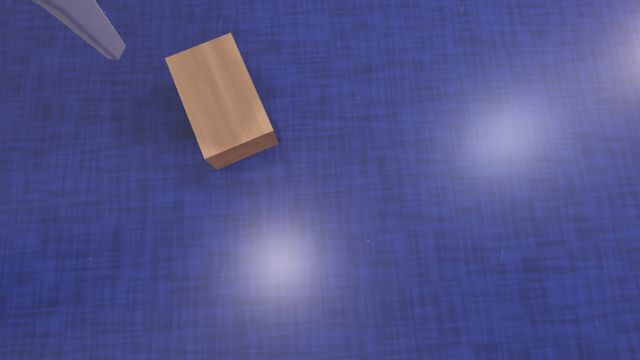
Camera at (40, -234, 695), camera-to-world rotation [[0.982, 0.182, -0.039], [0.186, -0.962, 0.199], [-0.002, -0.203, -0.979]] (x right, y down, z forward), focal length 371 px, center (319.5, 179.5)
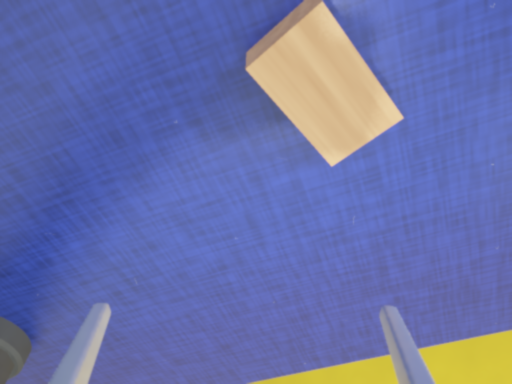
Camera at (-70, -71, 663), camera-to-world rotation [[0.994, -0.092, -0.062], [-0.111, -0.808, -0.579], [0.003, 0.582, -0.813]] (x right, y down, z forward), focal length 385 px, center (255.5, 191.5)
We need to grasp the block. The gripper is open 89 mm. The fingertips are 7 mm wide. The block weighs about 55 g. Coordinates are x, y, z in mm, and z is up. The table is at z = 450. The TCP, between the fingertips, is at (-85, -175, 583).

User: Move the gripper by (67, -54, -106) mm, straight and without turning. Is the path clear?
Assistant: Yes.

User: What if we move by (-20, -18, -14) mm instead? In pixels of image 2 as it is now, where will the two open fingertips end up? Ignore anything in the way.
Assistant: (87, 311) and (316, 313)

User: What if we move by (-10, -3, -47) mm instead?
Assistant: (123, 224) and (328, 227)

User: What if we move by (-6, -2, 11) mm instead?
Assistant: (81, 344) and (369, 346)
